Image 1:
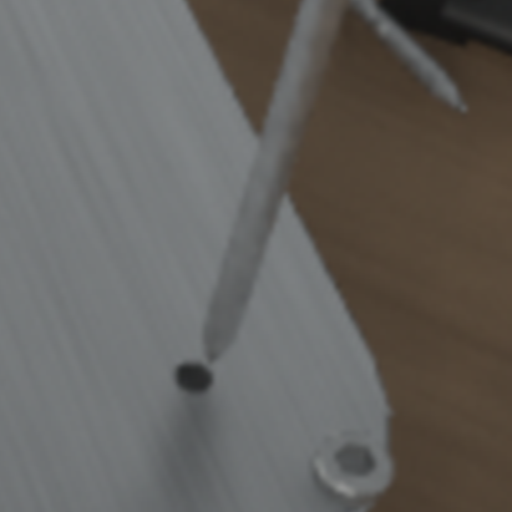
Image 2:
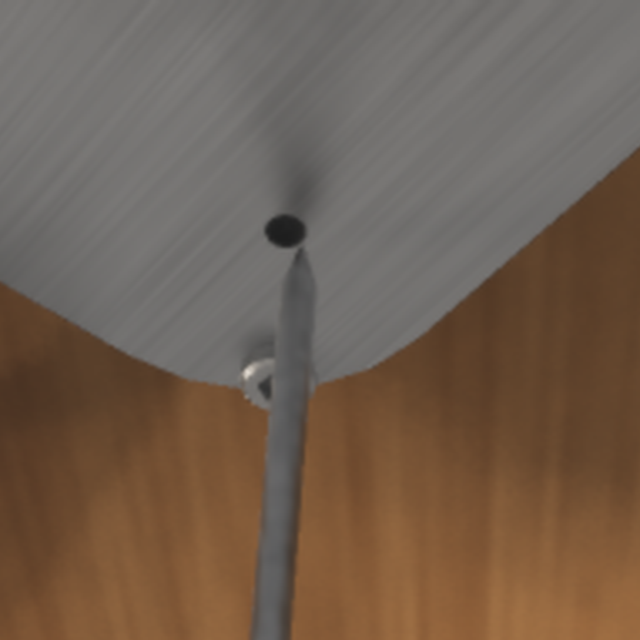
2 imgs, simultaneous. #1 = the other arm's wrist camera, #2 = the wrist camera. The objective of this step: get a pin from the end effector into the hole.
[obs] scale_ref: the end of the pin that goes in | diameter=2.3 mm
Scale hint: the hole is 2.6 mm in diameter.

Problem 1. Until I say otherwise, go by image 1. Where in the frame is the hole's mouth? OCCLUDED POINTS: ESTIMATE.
(193, 377)
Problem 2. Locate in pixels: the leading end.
(209, 362)
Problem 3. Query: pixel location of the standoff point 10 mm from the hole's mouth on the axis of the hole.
(219, 278)
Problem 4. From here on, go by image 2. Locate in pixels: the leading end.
(302, 248)
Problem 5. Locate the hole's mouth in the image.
(285, 231)
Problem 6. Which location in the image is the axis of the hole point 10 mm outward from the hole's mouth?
(282, 347)
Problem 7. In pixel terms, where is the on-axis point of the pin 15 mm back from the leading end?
(286, 435)
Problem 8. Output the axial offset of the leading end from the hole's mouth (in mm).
0.9
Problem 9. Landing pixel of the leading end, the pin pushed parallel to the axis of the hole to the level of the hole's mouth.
(302, 238)
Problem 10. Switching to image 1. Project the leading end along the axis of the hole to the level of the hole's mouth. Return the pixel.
(207, 370)
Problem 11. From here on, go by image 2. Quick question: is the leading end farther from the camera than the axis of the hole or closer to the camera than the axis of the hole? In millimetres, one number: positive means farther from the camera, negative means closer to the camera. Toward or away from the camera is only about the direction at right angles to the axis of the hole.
0.4
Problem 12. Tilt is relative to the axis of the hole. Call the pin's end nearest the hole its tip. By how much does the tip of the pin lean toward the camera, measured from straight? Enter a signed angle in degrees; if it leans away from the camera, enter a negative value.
3°
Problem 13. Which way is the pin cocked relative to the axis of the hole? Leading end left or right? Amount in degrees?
3° right
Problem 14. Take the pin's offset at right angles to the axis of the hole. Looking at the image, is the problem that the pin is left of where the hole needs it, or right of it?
It's right of it.
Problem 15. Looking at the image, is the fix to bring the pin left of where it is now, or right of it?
The fix is to bring it left.
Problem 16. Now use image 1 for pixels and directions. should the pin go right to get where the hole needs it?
no
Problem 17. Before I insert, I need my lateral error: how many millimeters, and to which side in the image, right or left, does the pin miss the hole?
0.8 mm, right
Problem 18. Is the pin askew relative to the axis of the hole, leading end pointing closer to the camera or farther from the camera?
farther
